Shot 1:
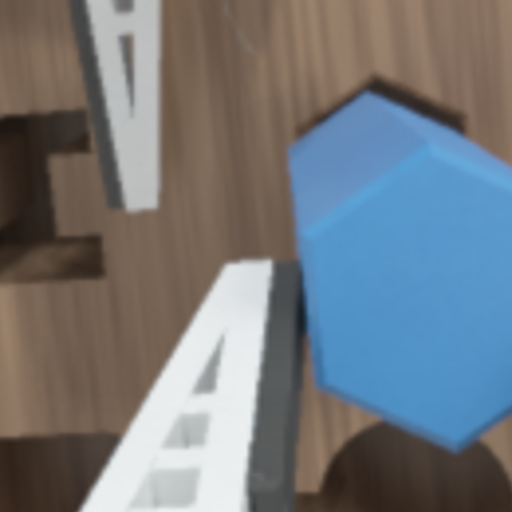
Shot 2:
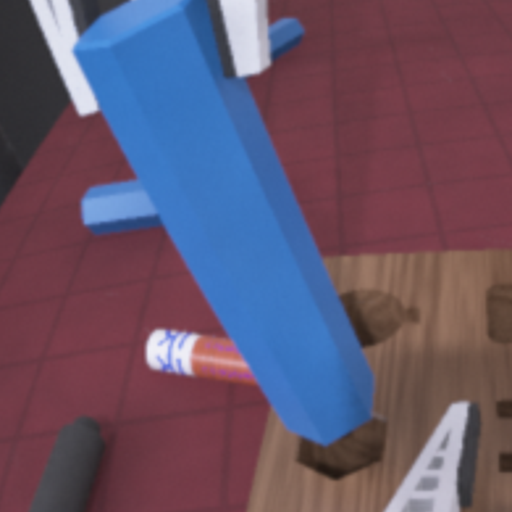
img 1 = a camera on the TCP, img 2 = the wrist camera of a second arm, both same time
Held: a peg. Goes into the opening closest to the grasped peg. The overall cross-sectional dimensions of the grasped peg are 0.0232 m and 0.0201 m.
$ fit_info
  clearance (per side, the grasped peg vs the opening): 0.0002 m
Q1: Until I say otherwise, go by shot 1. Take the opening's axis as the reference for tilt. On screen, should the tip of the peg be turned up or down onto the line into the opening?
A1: up
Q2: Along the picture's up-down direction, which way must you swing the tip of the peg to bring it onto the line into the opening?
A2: Upward
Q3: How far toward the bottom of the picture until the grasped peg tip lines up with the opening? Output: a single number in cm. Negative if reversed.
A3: 0.02
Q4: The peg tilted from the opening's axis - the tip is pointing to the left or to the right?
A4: Left
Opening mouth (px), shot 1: (385, 172)
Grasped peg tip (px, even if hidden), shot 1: (375, 187)
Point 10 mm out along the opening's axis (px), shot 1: (377, 186)
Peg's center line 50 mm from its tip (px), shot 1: (402, 231)
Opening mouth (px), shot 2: (340, 439)
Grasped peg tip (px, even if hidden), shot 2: (332, 406)
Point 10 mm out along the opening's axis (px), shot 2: (333, 410)
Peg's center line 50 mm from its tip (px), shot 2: (244, 238)
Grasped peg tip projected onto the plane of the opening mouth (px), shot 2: (340, 439)
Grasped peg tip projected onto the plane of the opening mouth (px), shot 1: (384, 170)
